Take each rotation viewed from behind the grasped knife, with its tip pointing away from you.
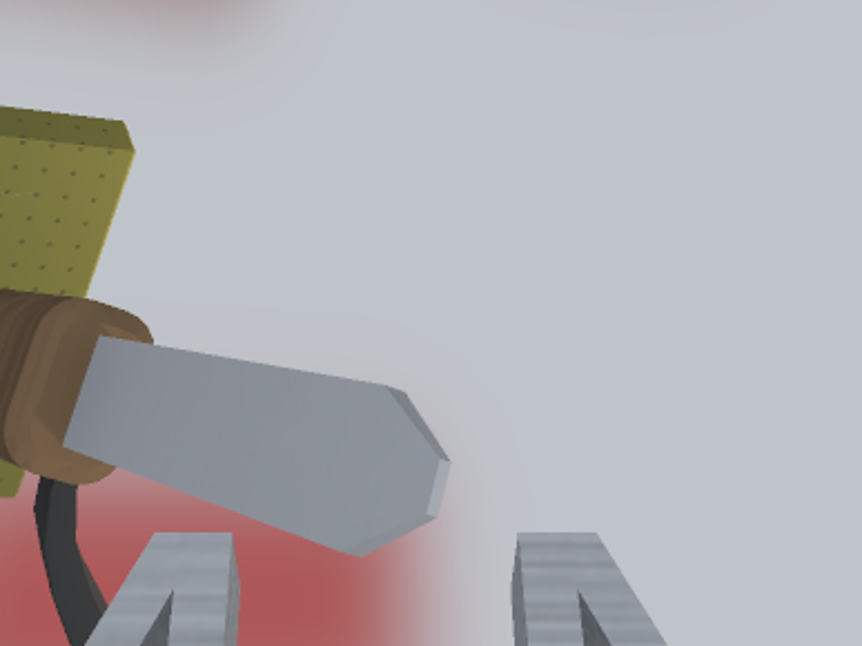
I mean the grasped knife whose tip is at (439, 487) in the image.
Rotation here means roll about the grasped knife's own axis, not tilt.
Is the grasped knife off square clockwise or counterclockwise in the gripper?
counterclockwise
